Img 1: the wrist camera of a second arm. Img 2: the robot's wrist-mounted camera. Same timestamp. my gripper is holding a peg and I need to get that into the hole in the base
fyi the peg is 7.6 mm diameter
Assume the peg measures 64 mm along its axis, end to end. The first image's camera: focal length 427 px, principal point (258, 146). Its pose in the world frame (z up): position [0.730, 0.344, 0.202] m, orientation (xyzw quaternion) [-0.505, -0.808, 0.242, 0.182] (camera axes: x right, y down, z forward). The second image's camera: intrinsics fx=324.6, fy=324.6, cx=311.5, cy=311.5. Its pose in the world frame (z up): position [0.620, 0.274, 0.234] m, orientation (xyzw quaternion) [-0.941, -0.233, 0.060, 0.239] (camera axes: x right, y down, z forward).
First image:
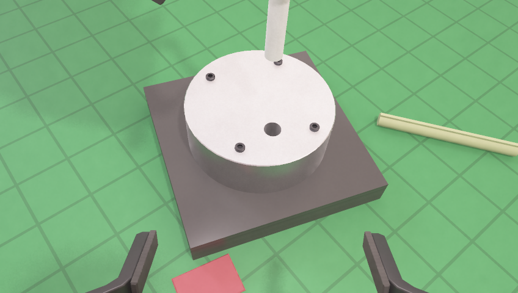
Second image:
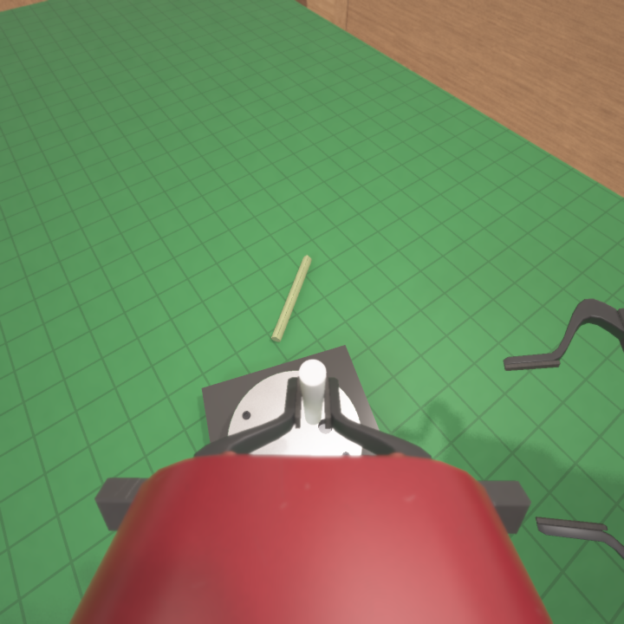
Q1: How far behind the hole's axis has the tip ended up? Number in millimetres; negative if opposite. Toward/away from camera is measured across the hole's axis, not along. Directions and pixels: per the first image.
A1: 7
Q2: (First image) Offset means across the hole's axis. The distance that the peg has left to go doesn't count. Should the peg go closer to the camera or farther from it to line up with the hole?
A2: Closer
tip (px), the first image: (273, 55)
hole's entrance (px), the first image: (272, 129)
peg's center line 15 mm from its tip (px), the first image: (276, 25)
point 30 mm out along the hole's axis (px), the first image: (278, 85)
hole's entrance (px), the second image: (325, 426)
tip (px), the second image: (313, 416)
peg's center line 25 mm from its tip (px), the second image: (313, 404)
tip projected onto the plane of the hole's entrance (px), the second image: (313, 430)
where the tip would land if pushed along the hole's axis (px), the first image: (266, 117)
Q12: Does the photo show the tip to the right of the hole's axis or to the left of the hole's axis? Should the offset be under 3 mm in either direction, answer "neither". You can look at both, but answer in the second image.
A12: left
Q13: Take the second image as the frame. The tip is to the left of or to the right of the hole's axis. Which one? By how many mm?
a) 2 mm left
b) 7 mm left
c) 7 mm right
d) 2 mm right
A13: b
